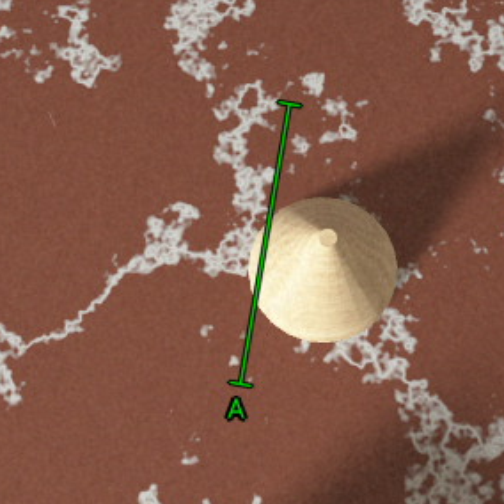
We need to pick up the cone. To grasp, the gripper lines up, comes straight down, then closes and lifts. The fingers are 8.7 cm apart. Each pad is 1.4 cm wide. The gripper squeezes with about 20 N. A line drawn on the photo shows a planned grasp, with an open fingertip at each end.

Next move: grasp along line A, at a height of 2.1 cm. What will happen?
It slips out as the fingers close.
